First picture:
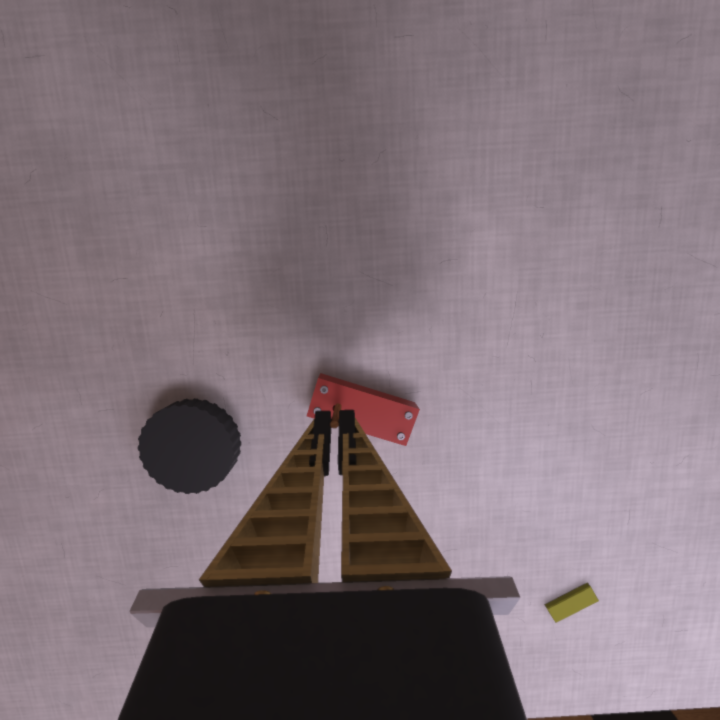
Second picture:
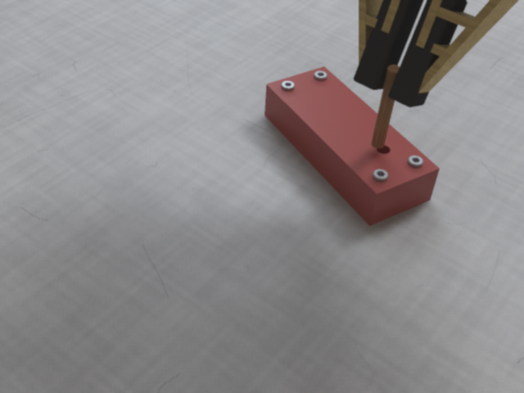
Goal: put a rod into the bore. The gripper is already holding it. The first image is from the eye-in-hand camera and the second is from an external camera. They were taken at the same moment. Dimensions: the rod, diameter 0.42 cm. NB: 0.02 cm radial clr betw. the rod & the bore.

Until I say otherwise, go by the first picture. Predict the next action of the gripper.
Move the rod 1.1 mm left and 2.1 mm away from the camera. Then push it straight in.
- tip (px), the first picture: x=338, y=406
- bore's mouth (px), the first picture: x=336, y=408
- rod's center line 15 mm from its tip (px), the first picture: x=336, y=415
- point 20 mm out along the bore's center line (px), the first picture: x=334, y=420
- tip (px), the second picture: x=377, y=144
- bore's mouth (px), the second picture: x=383, y=149
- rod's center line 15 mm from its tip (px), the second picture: x=386, y=107
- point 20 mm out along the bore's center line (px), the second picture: x=394, y=98
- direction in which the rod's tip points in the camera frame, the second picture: [-0.06, 0.71, 0.71]
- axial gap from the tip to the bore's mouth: 2.4 mm
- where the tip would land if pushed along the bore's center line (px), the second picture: x=376, y=150
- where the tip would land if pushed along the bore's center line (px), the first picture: x=338, y=405

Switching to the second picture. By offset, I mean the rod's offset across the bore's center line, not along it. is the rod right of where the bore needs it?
no

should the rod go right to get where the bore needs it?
yes

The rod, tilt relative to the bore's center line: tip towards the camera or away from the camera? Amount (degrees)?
1° away
